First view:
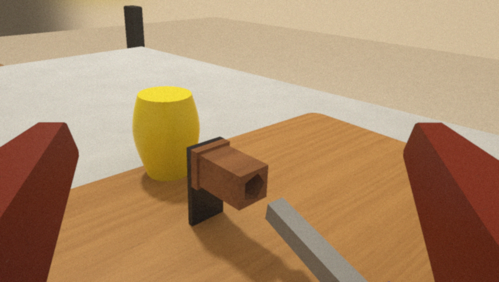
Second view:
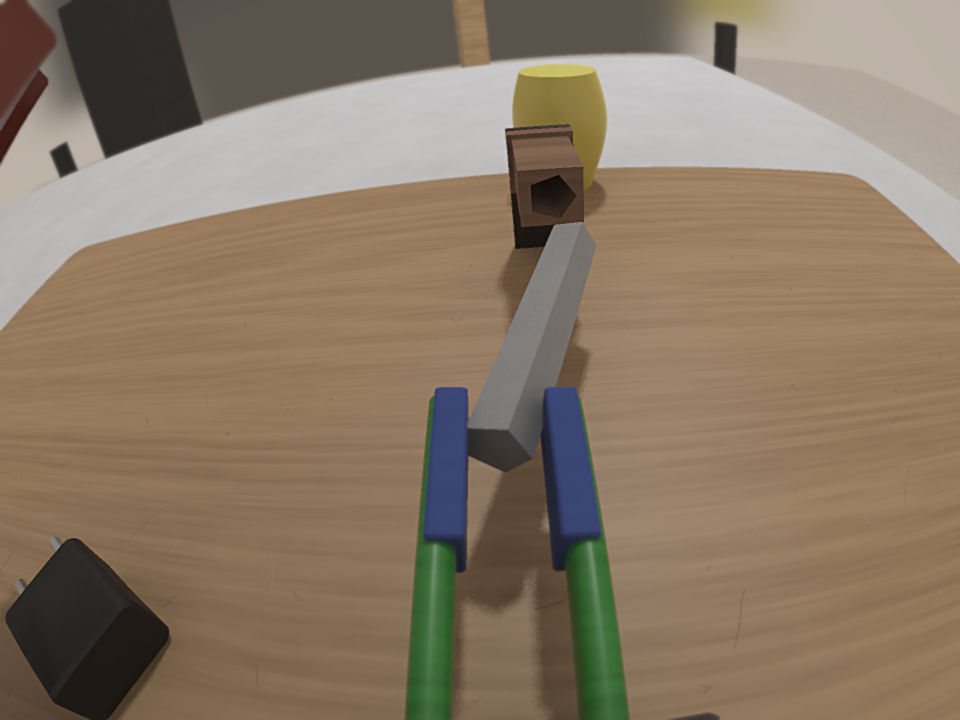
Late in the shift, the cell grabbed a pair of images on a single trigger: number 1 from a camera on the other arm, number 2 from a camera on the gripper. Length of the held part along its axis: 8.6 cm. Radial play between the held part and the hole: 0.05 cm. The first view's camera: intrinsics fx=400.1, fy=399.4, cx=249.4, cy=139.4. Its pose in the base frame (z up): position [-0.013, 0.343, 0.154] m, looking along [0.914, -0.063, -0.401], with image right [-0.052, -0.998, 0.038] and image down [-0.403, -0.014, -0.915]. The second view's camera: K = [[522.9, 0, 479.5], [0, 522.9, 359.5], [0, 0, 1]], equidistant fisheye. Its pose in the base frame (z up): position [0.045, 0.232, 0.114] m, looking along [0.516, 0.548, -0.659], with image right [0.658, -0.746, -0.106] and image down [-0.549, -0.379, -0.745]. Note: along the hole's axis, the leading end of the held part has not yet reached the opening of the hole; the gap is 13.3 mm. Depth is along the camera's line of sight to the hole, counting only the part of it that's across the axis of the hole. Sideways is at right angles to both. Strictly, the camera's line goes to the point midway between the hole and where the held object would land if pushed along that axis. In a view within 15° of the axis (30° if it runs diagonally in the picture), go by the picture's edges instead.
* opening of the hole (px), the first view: [253, 187]
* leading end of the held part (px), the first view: [276, 209]
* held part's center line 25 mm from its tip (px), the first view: [301, 236]
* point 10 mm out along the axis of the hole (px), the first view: [267, 194]
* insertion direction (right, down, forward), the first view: [-0.70, -0.31, 0.64]
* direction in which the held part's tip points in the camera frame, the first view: [-0.44, -0.38, 0.81]
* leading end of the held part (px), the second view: [572, 240]
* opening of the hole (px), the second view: [551, 197]
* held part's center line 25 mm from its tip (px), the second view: [557, 282]
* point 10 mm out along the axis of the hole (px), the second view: [555, 209]
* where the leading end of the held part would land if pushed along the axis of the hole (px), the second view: [566, 222]
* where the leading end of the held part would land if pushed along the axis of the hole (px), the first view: [259, 199]
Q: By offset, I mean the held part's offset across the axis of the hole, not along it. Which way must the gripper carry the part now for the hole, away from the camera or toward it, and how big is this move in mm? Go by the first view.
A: Toward the camera, 10.1 mm.
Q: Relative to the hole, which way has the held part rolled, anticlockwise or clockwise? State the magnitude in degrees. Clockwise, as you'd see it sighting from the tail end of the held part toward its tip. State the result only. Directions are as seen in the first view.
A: 6° clockwise
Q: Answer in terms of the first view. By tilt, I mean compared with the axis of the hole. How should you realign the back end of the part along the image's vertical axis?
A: Tilt it up
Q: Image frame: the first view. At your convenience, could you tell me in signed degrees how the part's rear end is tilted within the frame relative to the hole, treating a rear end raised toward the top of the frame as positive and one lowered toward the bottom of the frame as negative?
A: -12°
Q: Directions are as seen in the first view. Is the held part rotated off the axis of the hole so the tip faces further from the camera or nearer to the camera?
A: further
